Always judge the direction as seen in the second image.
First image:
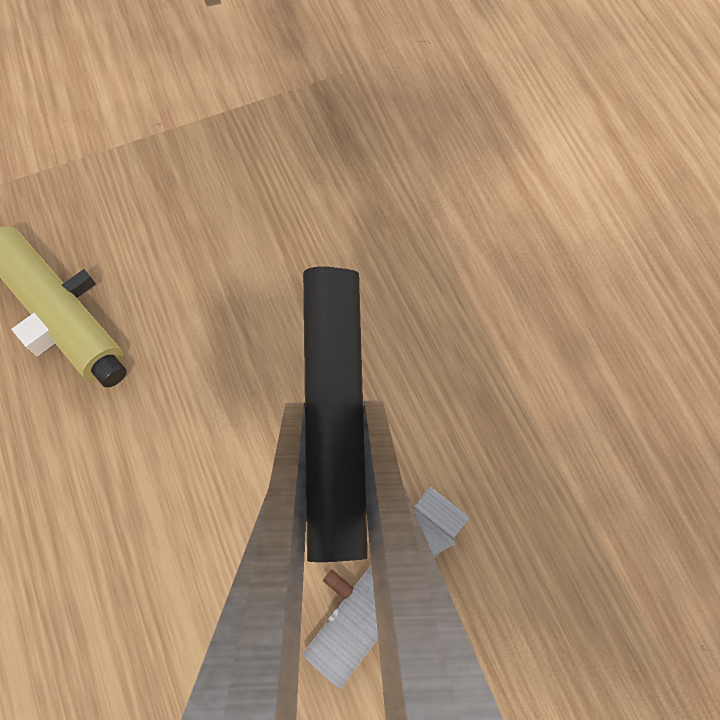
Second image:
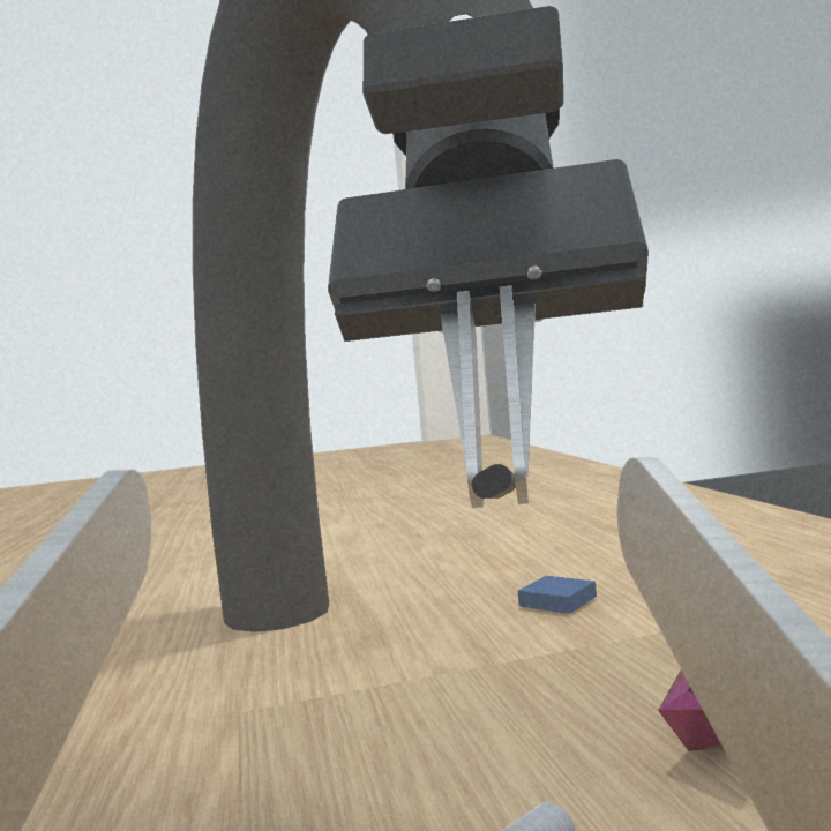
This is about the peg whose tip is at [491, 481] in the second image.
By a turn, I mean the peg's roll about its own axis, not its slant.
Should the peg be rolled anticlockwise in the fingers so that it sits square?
no
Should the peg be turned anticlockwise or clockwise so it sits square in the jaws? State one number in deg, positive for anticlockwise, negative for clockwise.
-23.9
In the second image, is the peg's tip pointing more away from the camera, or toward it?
toward
